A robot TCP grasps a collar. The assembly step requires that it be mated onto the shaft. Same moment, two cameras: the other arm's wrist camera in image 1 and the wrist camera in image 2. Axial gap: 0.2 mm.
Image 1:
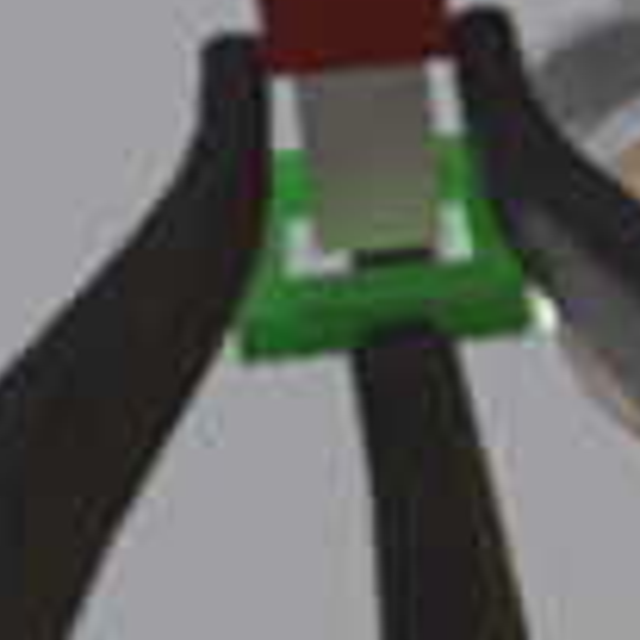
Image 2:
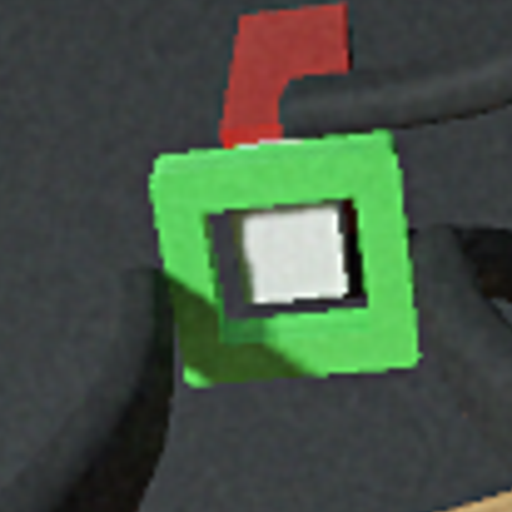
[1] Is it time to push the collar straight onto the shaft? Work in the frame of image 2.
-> Yes. It's lined up and straight, so push it straight on.

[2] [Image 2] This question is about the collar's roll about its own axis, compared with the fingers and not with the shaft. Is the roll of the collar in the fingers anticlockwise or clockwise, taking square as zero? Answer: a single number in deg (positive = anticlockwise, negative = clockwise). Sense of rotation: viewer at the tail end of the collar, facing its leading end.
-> 0
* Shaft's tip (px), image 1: [376, 212]
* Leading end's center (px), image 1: [371, 214]
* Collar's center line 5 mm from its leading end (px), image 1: [375, 251]
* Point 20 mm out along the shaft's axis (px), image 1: [391, 354]
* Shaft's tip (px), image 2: [289, 253]
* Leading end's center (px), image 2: [288, 250]
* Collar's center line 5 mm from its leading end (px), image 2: [287, 267]
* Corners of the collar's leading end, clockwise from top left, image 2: [153, 155], [394, 129], [417, 340], [191, 361]
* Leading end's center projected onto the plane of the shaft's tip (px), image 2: [288, 249]
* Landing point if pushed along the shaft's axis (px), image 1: [371, 213]
